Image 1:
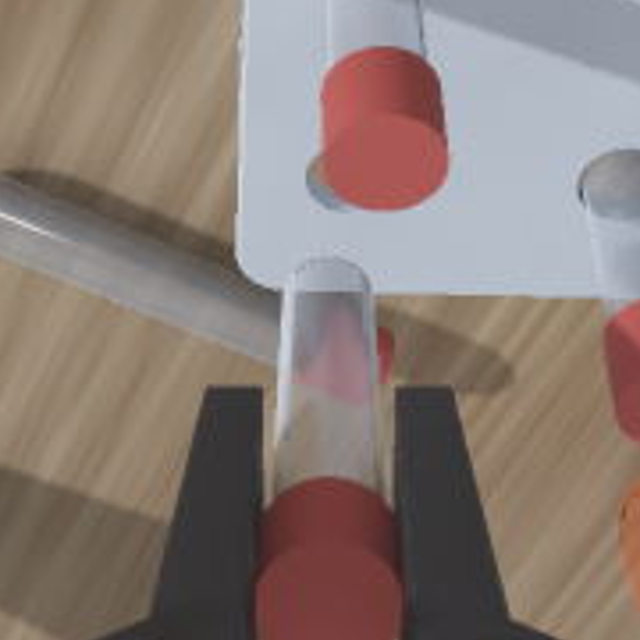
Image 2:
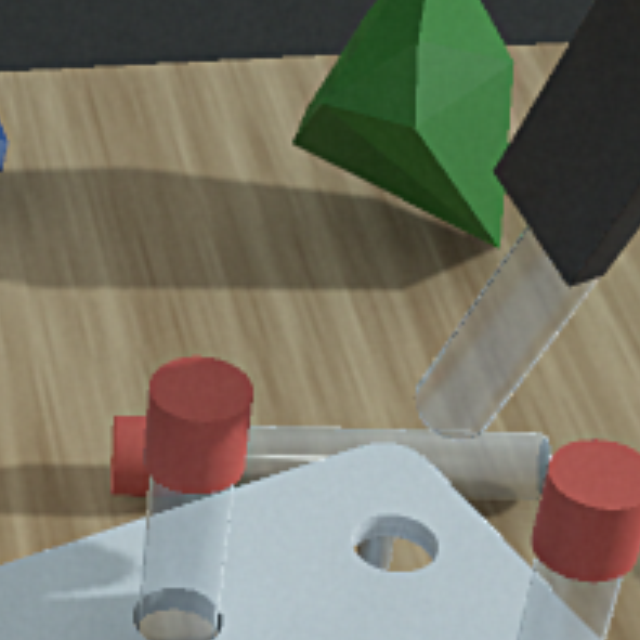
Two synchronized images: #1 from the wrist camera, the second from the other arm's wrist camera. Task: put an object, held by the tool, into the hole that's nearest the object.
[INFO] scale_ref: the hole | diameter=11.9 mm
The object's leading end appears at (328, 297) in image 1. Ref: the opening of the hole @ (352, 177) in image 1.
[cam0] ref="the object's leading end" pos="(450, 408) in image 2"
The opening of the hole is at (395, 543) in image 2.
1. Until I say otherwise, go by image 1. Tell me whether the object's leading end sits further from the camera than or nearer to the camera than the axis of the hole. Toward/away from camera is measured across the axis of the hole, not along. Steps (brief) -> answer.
Image 1: tip at (328, 297), hole at (352, 177)
Image 2: tip at (450, 408), hole at (395, 543)
Let g be the gap along the axis, d the offset away from image 1's camera, and s the offset to the right in image 1
s ≈ -3.5 mm
In image 1 it looks 13.5 mm out along the axis: 0.65 g + 0.76 d + 0.01 s = 13.5
In image 2 it looks 3.8 mm across the axis (right is positive): -0.71 d - 0.7 s = 3.8
Solving: g = 23.0 mm, d = -1.9 mm
Final answer: nearer
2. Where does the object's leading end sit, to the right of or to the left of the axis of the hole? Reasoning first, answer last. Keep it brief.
Tip at (328, 297), hole at (352, 177)
Gap along the axis ≈ 23.1 mm
Pushed straight in, it lands at (324, 167)
Its miss has a component of 28.0 px to the left
Scale that way ≈ 8.07 px/mm
Offset = 28.0 / 8.07 = 3.5 mm
Final answer: left
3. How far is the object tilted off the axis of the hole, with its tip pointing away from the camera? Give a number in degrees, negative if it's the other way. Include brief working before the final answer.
If it were straight, the object would be seen about 44° from end-on
It's seen about 22° from end-on
Its back end leans 44 - 22 = 22° nearer to the camera, so its tip points further from the camera
Final answer: 22
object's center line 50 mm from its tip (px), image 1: (328, 504)
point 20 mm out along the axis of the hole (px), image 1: (358, 289)
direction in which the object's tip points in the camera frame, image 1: [0.00, -0.27, 0.96]
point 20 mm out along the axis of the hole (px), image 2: (416, 427)
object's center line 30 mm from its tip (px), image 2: (548, 272)
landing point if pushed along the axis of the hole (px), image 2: (423, 542)
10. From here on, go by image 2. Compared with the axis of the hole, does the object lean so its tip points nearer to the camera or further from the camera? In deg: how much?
further, 15 degrees
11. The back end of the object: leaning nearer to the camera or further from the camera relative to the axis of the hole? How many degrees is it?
nearer, 15 degrees
